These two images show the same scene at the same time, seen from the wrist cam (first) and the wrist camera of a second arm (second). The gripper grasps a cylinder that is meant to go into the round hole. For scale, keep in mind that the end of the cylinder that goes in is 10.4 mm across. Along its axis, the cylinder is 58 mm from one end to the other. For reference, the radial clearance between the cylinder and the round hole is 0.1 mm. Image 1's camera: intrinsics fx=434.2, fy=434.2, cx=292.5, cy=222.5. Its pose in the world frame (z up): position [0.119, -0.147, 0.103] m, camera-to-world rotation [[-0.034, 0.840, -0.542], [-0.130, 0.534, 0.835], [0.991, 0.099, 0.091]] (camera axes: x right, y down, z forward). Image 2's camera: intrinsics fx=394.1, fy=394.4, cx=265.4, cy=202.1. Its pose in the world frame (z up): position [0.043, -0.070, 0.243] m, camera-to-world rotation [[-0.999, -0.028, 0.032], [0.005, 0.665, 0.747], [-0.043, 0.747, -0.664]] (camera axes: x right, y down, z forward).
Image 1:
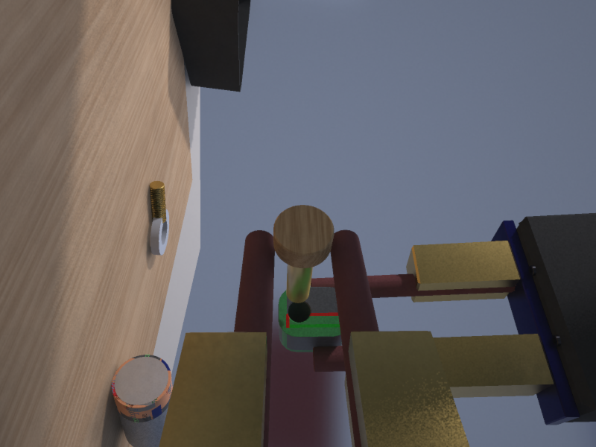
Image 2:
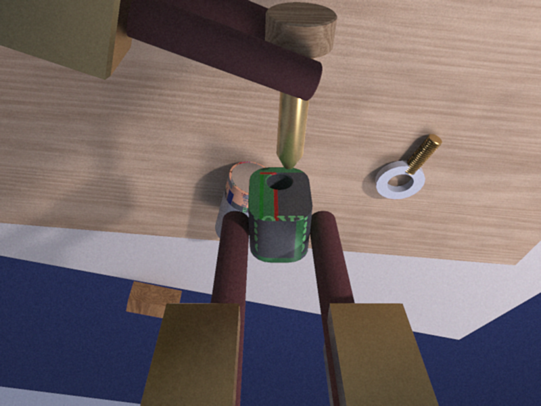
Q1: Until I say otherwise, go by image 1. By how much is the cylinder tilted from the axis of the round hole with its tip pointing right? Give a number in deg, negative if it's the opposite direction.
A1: -1
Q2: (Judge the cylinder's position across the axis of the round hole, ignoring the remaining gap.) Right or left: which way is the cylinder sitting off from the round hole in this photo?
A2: left
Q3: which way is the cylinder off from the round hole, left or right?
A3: left
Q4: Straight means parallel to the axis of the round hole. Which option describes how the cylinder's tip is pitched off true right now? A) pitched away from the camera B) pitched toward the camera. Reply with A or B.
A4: B
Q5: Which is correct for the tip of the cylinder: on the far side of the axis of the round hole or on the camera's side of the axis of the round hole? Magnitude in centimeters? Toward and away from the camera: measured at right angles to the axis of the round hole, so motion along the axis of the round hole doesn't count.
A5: far side, 0.36 cm
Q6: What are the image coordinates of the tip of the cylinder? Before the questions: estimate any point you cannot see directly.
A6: (297, 298)
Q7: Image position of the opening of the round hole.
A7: (299, 311)
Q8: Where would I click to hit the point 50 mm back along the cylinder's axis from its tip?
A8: (302, 240)
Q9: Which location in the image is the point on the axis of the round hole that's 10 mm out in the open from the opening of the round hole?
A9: (299, 302)
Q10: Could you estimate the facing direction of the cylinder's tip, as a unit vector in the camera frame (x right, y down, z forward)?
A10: [-0.03, 0.57, 0.82]
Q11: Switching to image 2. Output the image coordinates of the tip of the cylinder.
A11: (288, 165)
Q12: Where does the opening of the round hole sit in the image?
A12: (279, 181)
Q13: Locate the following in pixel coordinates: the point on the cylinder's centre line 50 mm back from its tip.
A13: (299, 38)
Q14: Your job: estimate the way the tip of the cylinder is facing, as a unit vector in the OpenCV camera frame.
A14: [-0.03, 0.73, 0.68]
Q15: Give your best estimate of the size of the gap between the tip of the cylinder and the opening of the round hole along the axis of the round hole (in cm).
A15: 0.69 cm
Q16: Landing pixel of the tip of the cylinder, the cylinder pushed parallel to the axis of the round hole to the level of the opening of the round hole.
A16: (287, 179)
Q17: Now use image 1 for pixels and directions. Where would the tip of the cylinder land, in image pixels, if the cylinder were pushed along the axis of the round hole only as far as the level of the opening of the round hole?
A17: (296, 303)
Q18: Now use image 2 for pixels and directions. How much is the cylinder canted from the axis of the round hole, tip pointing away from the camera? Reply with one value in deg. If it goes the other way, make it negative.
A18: 1
